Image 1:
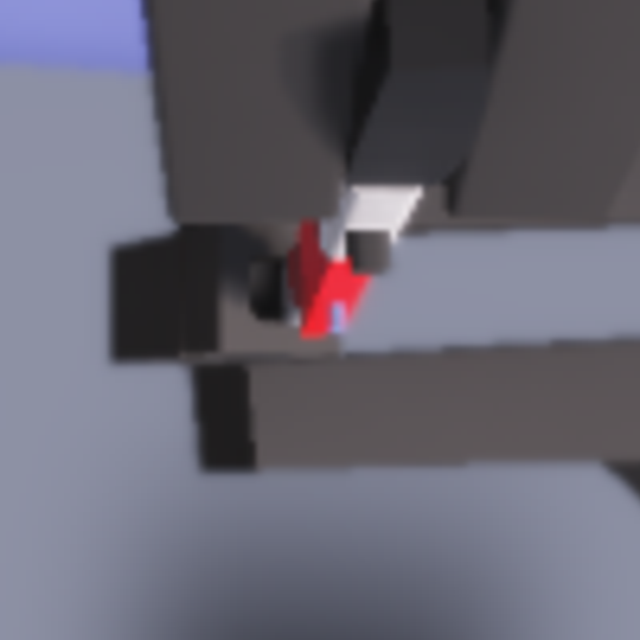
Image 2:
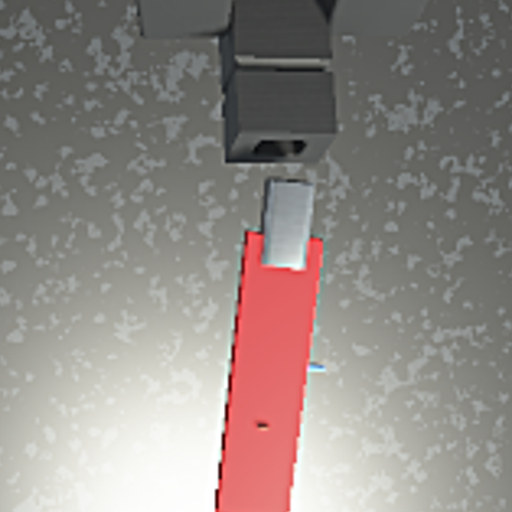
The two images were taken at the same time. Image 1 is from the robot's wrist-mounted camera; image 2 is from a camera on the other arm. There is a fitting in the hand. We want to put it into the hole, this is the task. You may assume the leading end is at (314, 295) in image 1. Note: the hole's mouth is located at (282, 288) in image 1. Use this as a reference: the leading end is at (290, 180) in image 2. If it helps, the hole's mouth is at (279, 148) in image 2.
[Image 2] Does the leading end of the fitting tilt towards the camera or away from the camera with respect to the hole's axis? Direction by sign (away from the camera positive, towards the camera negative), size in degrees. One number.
-21
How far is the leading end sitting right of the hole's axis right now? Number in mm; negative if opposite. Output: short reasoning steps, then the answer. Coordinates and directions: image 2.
Leading end at (290, 180), hole at (279, 148)
Gap along the axis ≈ 3.7 mm
Pushed straight in, it lands at (288, 146)
Its miss has a component of 8.6 px right
Scale that way ≈ 9.85 px/mm
Offset = 8.6 / 9.85 = 0.9 mm
Final answer: 0.9
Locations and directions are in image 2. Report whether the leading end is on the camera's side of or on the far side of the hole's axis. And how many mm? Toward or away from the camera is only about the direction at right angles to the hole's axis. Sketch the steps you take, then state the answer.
Image 2: leading end at (290, 180), hole at (279, 148)
Image 1: leading end at (314, 295), hole at (282, 288)
Let g be the gap along the axis, d the offset away from image 2's camera, and s the offset to the right in image 2
s ≈ 0.9 mm
In image 2 it looks 3.3 mm out along the axis: 0.95 g + 0.32 d = 3.3
In image 1 it looks 2.2 mm out along the axis: 0.43 g - 0.9 d + 0.03 s = 2.2
Solving: g = 3.7 mm, d = -0.7 mm
Final answer: camera's side, 0.7 mm
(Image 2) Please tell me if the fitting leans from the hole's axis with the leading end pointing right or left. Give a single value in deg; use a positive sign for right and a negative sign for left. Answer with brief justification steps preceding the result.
Leading end at (290, 180)
30 mm back along its center line: (257, 464)
If it were straight, that would be at (305, 475)
The difference has a component of 49.6 px left
At about 9.83 px/mm, that's 49.6 / 9.83 = 5.0 mm
Its tail end leans asin(5.0 / 30) = 10° that way, so its leading end points right
Final answer: 10
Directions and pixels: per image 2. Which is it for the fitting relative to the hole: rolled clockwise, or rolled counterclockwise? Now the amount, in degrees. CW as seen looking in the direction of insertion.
counterclockwise, 1°
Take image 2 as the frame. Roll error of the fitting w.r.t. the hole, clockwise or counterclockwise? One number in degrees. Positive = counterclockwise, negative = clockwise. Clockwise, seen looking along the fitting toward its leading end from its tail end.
1
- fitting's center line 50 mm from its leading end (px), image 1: (372, 150)
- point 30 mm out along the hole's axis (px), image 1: (481, 260)
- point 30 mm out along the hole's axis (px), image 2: (295, 438)
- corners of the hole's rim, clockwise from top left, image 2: (259, 140), (309, 141), (299, 156), (251, 156)
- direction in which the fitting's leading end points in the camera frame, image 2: [0.10, -0.93, -0.36]
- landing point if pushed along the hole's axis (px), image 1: (292, 298)
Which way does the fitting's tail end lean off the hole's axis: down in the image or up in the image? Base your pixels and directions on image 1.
up
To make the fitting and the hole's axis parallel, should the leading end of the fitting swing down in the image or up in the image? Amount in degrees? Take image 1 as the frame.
up, 9°
